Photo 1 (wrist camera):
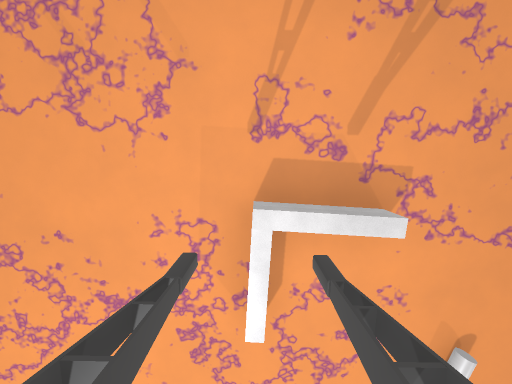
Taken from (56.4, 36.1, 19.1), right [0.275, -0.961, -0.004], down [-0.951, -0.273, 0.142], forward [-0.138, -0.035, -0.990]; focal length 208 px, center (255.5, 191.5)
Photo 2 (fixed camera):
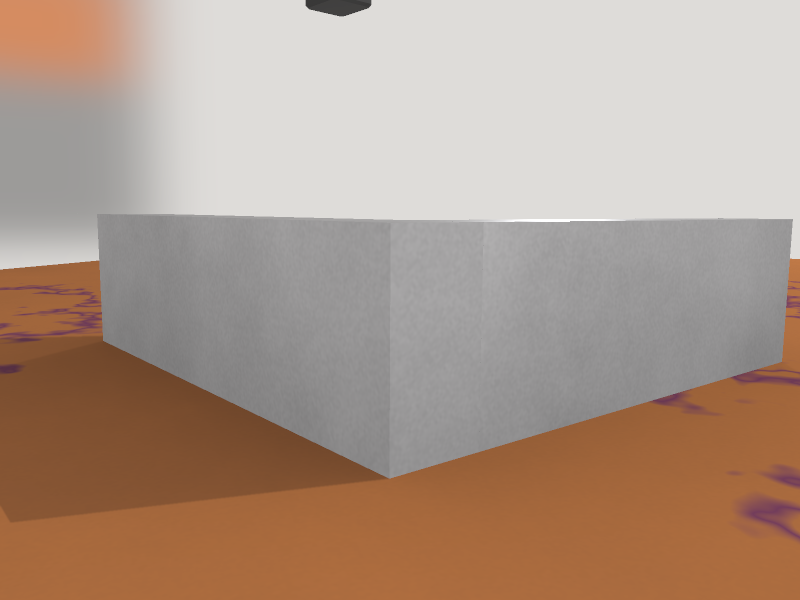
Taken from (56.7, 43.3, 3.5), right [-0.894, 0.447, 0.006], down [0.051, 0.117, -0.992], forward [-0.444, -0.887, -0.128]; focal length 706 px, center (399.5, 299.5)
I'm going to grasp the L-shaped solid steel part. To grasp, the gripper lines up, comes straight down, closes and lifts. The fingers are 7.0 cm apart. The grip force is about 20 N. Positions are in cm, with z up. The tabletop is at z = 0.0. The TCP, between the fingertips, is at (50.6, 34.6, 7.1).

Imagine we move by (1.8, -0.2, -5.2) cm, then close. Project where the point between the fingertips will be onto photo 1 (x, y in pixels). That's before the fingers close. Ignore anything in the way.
(263, 213)

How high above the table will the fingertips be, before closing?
1.9 cm

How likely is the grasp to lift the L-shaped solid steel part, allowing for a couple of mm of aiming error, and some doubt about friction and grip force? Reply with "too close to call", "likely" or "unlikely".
unlikely

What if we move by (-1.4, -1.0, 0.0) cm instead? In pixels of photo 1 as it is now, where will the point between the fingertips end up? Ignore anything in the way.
(264, 285)

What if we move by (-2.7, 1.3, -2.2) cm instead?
(228, 275)

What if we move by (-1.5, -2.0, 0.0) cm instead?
(279, 291)
